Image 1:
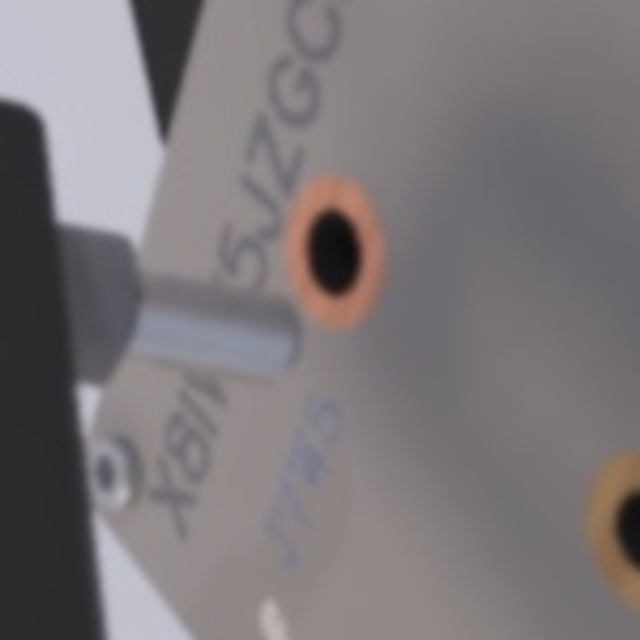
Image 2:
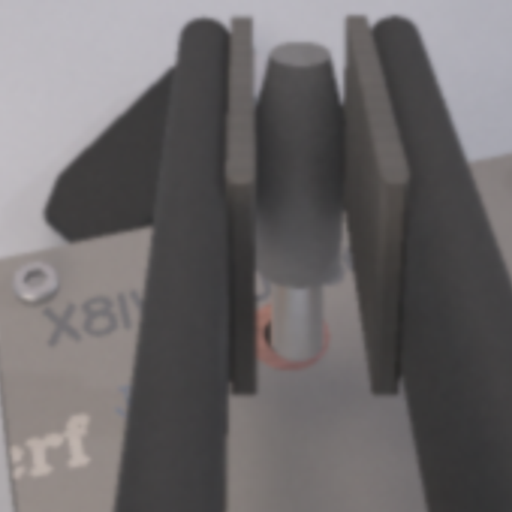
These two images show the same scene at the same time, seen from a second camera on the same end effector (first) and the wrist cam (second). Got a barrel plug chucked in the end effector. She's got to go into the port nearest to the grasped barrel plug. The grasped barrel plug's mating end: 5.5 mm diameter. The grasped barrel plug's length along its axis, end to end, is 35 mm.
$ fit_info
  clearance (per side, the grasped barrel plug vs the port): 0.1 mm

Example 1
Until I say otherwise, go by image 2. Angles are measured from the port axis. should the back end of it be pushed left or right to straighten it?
right

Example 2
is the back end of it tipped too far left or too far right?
left

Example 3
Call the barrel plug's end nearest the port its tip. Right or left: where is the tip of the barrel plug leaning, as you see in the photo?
right

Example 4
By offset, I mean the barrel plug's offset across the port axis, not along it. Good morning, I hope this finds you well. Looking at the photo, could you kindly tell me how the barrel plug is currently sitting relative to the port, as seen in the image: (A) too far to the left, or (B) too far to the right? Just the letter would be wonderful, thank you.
B

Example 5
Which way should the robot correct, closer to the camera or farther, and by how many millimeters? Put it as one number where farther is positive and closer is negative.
+7 mm

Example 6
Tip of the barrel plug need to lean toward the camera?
No
